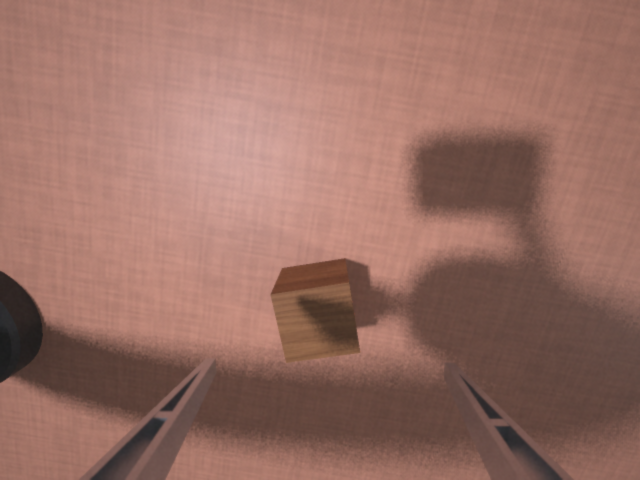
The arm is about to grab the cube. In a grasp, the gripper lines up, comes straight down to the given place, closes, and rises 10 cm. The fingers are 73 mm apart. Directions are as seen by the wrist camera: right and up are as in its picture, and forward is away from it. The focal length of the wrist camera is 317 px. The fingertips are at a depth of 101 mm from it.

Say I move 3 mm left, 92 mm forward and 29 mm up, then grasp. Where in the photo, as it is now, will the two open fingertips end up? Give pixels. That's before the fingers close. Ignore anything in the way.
(259, 259) and (379, 260)

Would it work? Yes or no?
No

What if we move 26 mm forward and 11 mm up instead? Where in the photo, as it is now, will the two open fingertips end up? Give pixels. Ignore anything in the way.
(237, 313) and (418, 315)

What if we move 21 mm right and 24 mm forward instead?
(287, 341) and (473, 344)

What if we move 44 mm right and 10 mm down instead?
(350, 397) and (581, 402)

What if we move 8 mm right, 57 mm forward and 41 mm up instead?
(269, 239) and (415, 240)

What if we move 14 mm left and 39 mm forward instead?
(214, 330) and (378, 333)

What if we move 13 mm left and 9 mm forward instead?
(188, 354) and (396, 358)

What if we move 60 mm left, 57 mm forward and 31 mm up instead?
(135, 258) and (278, 260)

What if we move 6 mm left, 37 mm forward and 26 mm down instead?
(230, 390) and (397, 394)
